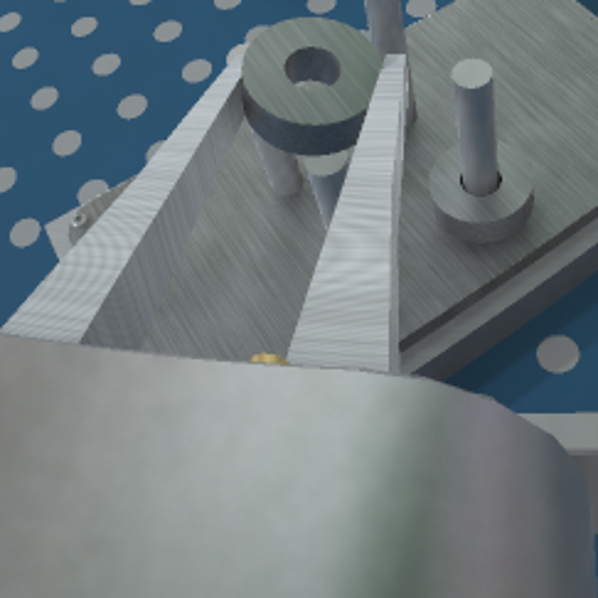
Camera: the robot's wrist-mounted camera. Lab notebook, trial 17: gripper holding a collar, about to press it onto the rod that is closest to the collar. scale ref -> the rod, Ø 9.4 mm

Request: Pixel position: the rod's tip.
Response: (325, 158)

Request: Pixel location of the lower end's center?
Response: (311, 101)

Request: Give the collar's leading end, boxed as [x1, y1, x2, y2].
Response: [243, 50, 379, 156]

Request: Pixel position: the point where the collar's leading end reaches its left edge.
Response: (243, 110)

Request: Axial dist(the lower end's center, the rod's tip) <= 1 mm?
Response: no

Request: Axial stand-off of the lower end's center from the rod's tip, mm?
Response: 18.1 mm

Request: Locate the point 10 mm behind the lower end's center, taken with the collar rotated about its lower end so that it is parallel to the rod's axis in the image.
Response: (301, 66)

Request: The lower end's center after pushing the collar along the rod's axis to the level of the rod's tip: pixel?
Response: (326, 157)

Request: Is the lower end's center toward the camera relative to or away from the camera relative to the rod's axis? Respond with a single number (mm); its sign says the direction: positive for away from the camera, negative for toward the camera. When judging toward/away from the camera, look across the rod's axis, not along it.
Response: 0.2

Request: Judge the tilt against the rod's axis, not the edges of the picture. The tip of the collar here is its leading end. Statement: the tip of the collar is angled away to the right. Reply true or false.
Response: false

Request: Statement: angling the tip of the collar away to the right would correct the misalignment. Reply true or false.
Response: true

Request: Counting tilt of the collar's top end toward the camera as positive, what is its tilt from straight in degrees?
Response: 6°

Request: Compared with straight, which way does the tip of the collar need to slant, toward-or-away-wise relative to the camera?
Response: Toward the camera
